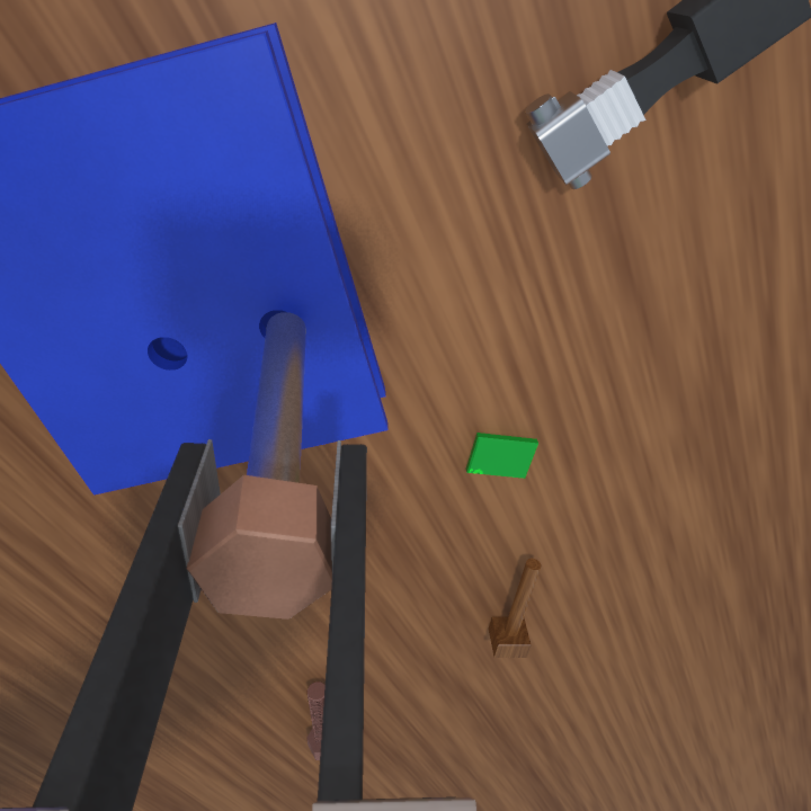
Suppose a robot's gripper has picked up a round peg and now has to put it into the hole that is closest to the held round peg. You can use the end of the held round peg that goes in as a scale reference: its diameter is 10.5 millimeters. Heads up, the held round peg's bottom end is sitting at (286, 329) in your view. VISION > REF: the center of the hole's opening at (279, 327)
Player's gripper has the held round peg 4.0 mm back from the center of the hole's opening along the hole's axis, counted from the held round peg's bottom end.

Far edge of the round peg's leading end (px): (283, 345)
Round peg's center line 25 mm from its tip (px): (281, 383)
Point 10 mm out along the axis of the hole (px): (275, 345)
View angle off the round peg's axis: 31 deg
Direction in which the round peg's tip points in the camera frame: [-0.10, -0.61, 0.78]
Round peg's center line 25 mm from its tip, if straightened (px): (277, 380)
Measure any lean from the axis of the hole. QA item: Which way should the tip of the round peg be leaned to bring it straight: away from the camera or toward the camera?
The tip should be leaned 2° away from the camera.
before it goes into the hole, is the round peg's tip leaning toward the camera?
yes
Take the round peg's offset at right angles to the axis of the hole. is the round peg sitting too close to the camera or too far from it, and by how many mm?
too close to the camera, 2.1 mm
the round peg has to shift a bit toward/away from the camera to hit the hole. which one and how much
away, 2.1 mm
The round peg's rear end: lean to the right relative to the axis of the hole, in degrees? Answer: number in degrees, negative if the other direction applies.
3
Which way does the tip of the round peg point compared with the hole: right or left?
Left
